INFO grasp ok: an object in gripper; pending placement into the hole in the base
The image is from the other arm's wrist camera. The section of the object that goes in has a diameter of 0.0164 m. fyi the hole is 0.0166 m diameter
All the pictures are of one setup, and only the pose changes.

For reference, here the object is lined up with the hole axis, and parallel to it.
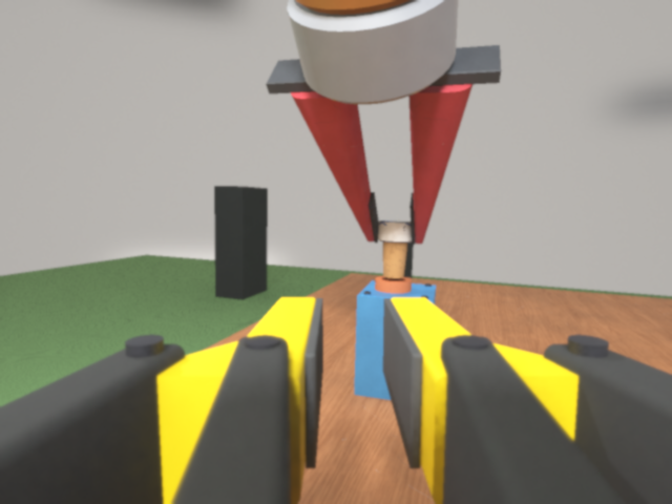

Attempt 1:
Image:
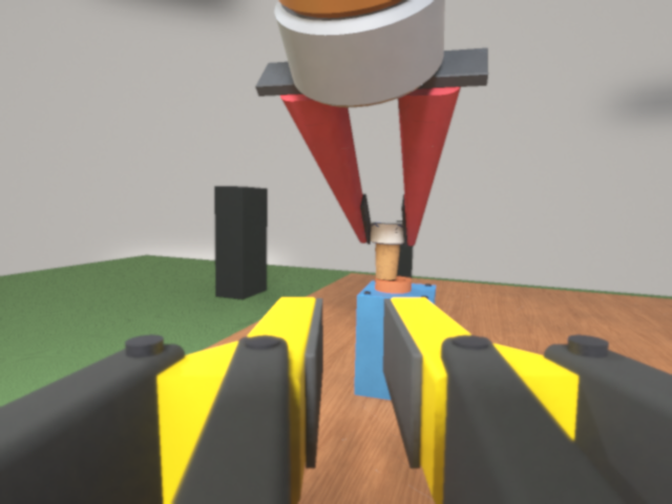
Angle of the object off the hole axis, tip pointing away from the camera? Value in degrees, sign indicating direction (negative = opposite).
0
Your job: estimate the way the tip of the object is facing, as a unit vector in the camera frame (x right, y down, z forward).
[-0.03, 0.99, 0.12]

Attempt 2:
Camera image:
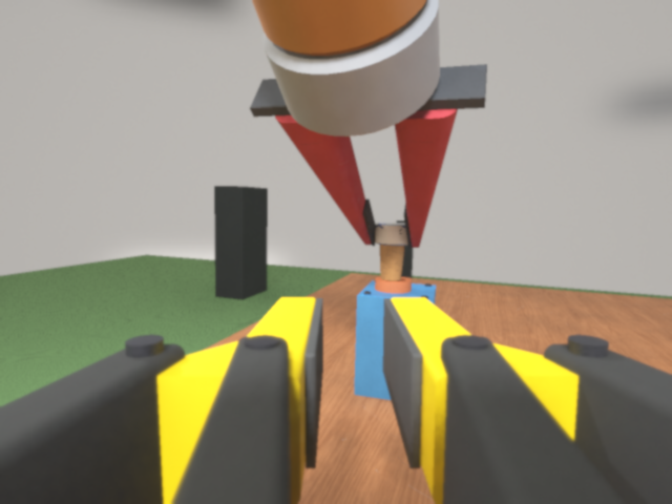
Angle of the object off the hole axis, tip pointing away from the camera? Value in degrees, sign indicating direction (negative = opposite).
0
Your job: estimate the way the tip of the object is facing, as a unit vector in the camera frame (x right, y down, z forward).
[-0.02, 0.99, 0.12]

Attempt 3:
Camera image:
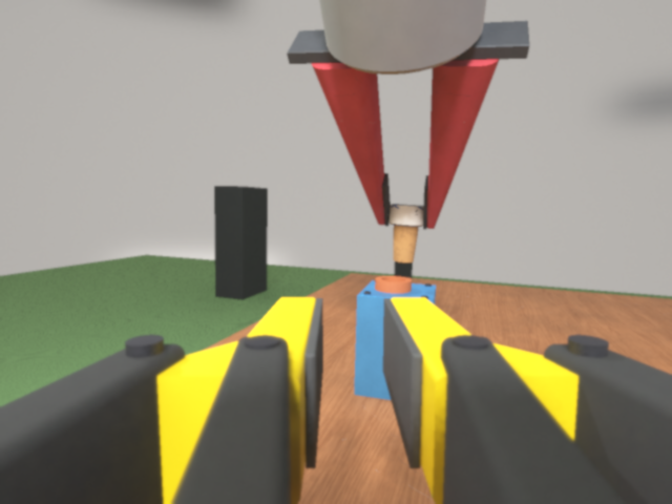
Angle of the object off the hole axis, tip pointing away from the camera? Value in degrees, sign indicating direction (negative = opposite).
0
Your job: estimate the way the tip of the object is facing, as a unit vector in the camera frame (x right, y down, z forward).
[-0.06, 0.99, 0.12]

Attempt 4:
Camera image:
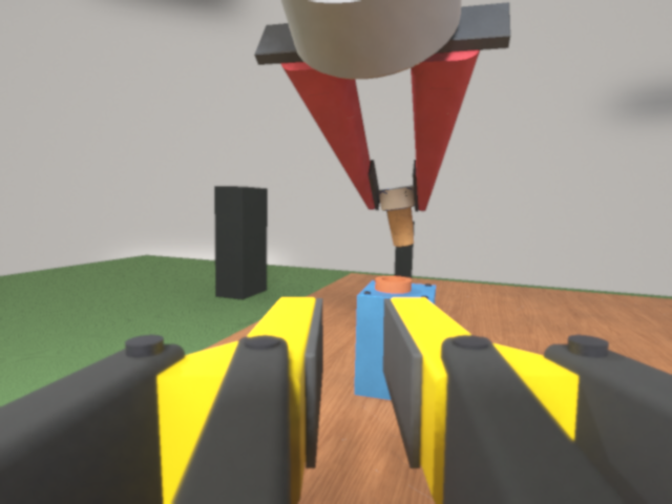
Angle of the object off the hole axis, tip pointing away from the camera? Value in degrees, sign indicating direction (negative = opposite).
+4
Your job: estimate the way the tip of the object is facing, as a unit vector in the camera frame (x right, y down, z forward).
[0.16, 0.97, 0.16]
